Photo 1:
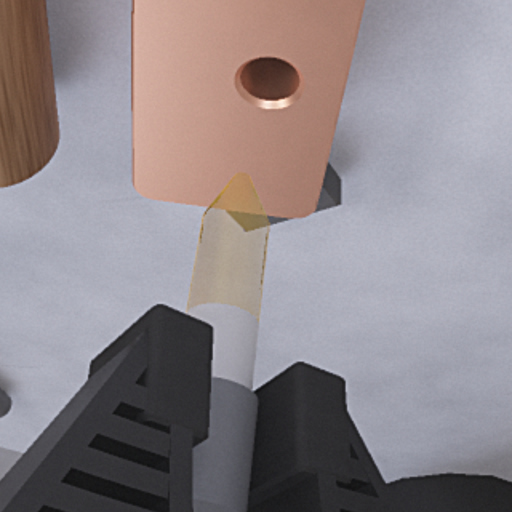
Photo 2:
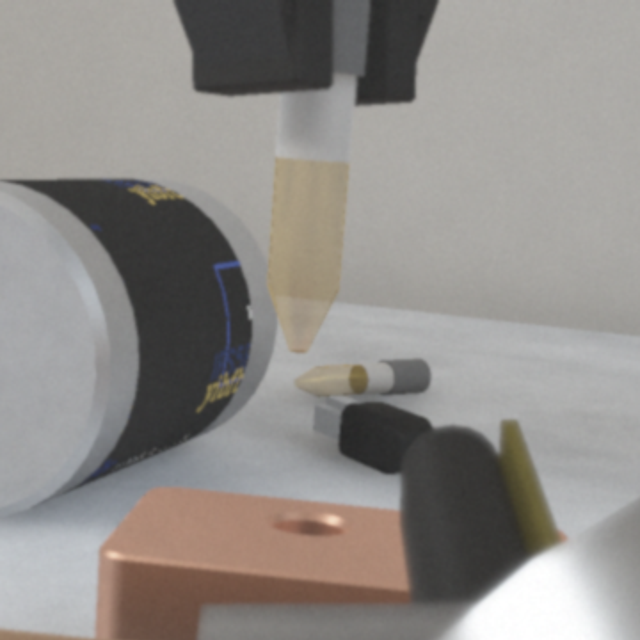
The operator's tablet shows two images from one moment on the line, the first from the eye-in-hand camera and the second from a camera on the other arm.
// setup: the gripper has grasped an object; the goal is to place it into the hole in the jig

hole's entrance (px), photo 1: (269, 83)
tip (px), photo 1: (242, 177)
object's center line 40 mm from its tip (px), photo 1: (205, 437)
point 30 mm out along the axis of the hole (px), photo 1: (252, 228)
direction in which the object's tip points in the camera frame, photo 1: [0.09, -0.66, 0.75]
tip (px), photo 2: (298, 351)
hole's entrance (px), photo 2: (309, 523)
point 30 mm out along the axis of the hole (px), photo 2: (328, 301)
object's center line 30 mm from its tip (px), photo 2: (316, 112)
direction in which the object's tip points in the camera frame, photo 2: [-0.07, 0.97, 0.25]
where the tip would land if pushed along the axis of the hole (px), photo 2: (284, 525)
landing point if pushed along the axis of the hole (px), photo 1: (256, 67)

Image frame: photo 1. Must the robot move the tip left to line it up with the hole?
no

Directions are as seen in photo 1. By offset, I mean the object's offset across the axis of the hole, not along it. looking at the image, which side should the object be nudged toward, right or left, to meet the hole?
right

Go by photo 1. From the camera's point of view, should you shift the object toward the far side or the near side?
The far side

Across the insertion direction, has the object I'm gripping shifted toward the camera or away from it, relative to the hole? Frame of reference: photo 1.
It has shifted toward the camera.
